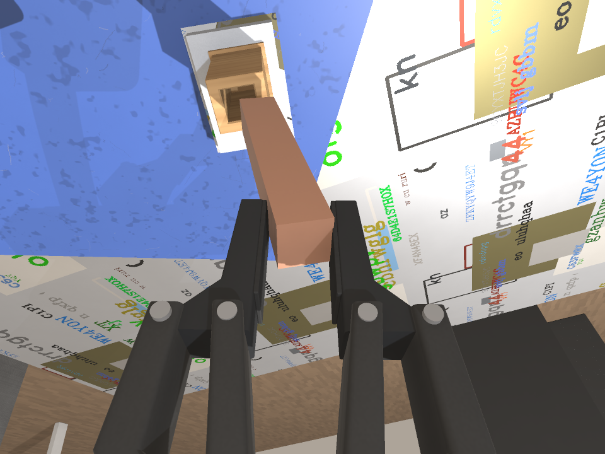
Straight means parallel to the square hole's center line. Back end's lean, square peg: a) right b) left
a
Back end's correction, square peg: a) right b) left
b
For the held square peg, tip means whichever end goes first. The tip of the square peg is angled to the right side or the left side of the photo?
It is angled to the left side.
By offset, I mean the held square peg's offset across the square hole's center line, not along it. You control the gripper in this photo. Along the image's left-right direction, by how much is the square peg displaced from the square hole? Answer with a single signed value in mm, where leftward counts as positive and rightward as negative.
-8.6 mm
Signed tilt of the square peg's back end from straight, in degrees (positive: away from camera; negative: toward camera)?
-2°
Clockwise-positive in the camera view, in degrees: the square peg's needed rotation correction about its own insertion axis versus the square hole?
-8°
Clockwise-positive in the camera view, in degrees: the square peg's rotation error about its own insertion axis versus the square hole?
8°
